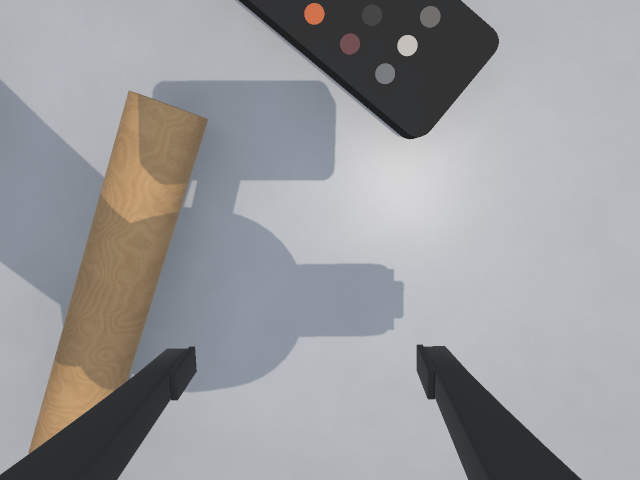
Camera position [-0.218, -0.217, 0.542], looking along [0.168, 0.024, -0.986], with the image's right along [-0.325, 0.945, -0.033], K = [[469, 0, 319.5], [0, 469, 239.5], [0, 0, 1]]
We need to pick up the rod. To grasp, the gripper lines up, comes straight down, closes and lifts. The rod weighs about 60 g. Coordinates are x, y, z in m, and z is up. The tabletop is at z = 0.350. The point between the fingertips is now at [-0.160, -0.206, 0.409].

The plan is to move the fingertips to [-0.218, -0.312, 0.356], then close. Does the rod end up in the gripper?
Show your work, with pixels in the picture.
Open fingertips: [20, 81] and [188, 76]
Their height above the table: 0.006 m
Way in: clear.
Between the pads: nothing. They close 0.002 m to the side of it.
Answer: No

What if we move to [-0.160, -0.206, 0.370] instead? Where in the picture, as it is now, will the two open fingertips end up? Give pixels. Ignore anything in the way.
[226, 316] and [398, 314]
